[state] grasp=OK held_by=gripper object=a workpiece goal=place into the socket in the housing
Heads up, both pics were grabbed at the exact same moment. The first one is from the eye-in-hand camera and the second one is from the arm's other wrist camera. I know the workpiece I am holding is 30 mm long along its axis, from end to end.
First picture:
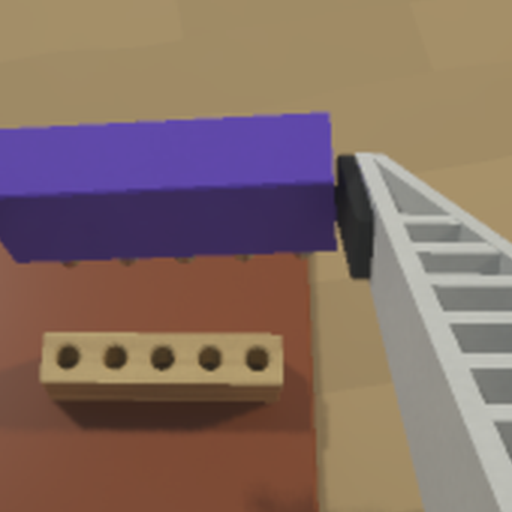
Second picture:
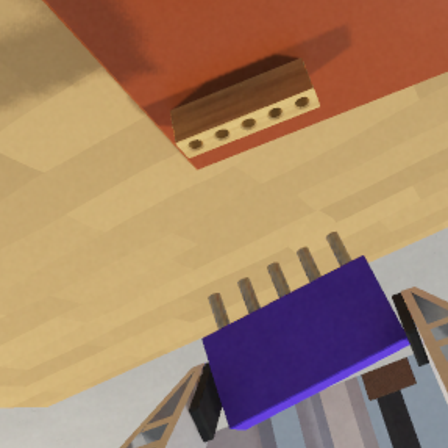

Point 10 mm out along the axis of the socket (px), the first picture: [160, 340]
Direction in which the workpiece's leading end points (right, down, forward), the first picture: [0.12, 0.50, 0.86]
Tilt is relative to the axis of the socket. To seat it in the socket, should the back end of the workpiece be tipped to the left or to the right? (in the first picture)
right
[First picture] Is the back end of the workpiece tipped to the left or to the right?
left
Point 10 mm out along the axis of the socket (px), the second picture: [257, 153]
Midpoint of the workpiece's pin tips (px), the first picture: [185, 253]
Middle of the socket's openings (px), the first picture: [162, 358]
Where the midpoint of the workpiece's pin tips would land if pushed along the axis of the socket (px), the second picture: [237, 135]
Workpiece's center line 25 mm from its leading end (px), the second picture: [314, 364]
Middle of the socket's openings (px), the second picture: [248, 124]
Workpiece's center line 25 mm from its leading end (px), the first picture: [155, 173]
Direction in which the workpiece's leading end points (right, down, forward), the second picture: [-0.40, -0.77, 0.50]
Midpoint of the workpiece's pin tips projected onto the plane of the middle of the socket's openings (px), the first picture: [188, 342]
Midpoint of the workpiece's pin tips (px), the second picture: [272, 265]
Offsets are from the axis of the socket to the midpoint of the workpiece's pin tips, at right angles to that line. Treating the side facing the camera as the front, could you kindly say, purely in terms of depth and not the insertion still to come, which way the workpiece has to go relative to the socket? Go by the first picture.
Toward the front
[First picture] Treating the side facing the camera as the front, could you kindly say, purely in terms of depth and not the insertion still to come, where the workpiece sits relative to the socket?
Behind it
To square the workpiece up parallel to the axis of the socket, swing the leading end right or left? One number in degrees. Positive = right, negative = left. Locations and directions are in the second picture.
7
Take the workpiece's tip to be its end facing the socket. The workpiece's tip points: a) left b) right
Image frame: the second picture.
a
